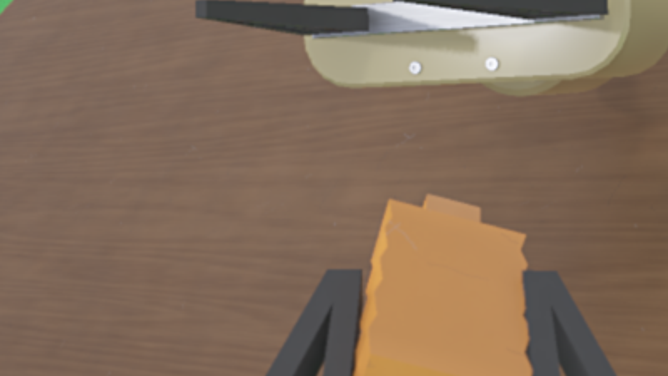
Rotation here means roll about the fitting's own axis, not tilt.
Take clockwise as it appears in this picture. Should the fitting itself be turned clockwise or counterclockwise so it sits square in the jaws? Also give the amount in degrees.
15 degrees counterclockwise
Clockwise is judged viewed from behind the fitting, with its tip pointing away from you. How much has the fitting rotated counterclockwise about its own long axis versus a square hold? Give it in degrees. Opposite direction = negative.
-15
